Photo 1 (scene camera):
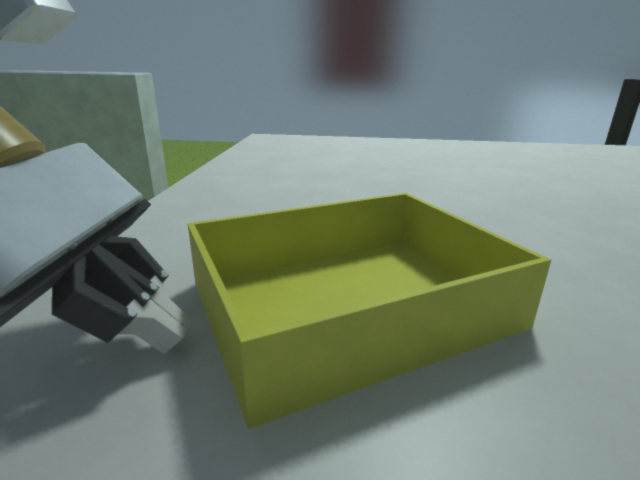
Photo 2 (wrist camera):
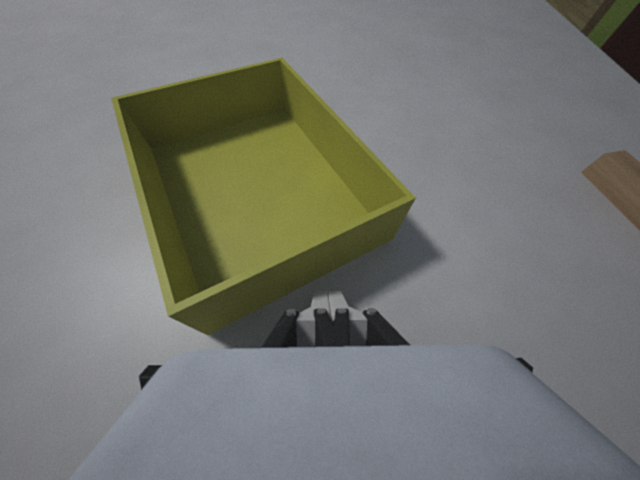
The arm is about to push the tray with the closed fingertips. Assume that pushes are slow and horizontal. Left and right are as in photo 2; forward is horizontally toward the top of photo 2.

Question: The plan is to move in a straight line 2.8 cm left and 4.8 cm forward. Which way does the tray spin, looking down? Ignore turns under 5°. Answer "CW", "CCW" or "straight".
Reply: straight

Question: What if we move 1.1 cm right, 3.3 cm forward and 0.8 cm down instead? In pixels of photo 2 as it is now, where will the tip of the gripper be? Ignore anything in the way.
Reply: (341, 261)

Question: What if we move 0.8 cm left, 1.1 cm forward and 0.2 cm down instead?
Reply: (315, 287)

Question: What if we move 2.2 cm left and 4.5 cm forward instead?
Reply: (296, 241)
